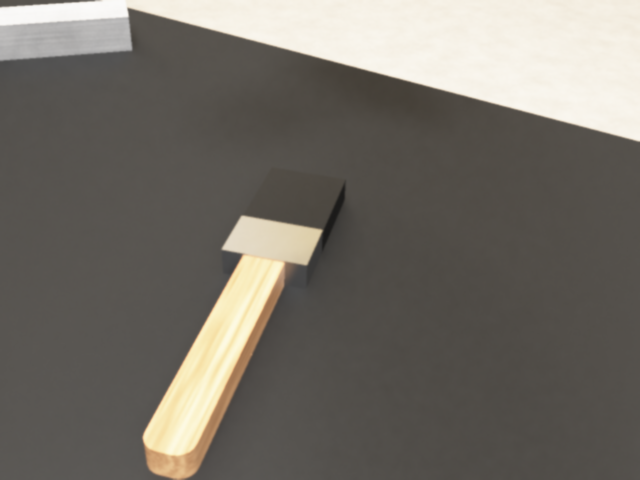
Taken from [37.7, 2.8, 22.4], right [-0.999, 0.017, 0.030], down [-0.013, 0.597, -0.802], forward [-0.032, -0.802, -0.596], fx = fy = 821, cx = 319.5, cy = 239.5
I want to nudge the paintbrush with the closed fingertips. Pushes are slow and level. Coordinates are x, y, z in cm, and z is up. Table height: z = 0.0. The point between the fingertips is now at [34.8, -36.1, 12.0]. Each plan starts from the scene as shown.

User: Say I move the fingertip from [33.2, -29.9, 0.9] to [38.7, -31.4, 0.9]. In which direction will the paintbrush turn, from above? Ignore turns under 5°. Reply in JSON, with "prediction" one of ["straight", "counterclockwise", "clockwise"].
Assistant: {"prediction": "counterclockwise"}

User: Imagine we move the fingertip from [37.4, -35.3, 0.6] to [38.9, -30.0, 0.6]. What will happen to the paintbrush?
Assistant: It slides along with almost no turn.

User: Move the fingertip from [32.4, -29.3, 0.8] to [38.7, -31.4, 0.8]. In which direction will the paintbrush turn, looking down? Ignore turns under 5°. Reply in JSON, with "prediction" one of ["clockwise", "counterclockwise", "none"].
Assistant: {"prediction": "counterclockwise"}

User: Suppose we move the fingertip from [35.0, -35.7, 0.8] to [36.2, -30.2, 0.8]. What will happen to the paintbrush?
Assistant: It slides along with almost no turn.

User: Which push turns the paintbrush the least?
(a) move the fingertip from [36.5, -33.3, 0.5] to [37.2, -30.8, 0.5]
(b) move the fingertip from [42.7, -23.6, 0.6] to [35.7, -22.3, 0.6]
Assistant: (a)
